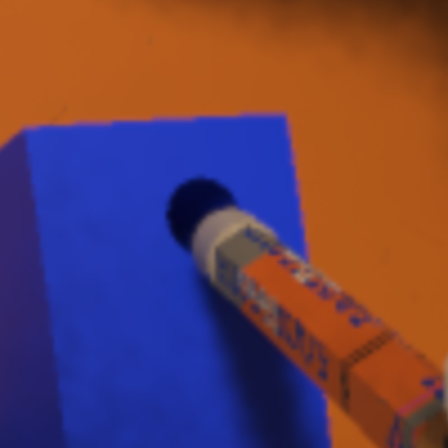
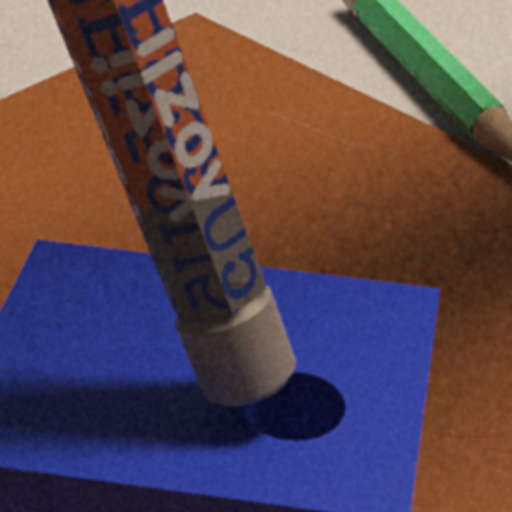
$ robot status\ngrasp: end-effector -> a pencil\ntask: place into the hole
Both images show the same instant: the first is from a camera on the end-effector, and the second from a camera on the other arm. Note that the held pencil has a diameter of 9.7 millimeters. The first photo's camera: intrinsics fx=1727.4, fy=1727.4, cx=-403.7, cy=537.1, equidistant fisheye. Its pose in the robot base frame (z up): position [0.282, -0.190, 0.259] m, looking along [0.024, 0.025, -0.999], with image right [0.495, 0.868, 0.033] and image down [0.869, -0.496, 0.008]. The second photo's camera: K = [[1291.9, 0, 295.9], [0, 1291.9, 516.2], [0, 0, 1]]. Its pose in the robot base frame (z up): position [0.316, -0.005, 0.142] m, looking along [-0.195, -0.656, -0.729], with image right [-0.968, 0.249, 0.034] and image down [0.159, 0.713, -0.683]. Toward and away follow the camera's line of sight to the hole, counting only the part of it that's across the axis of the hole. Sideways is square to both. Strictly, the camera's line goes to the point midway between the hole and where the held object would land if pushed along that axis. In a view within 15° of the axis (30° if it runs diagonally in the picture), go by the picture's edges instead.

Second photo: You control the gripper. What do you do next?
Tilt the pencil's rear end 20° right and 12° toward the camera, pivoting on its leading end. Move the pencil 4.2 mm right and 0.6 mm away from the camera. Then slide it straight in.
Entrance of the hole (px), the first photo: (204, 217)
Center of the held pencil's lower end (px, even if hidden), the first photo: (227, 245)
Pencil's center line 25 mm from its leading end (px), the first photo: (286, 296)
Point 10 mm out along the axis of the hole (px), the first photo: (234, 204)
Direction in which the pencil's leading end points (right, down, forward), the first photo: [0.08, -0.38, 0.92]
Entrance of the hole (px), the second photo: (294, 405)
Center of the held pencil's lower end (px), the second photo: (252, 384)
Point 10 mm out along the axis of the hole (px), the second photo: (297, 327)
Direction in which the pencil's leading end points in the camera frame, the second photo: [0.30, 0.78, 0.54]
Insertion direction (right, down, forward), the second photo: [-0.03, 0.68, 0.73]
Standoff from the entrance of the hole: 3.2 mm
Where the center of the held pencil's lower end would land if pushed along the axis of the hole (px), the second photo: (251, 408)
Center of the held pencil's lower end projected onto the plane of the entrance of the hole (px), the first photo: (217, 249)
